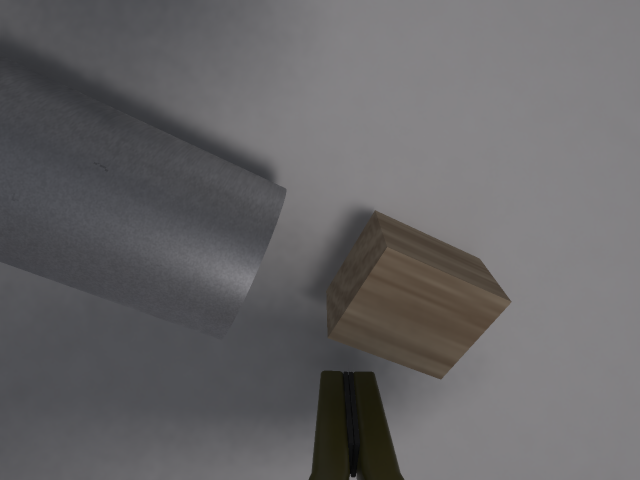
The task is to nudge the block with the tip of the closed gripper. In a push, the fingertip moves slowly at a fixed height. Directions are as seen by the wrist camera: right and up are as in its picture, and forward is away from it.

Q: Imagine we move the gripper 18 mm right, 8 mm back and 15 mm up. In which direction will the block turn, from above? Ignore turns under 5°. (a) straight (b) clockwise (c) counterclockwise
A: c
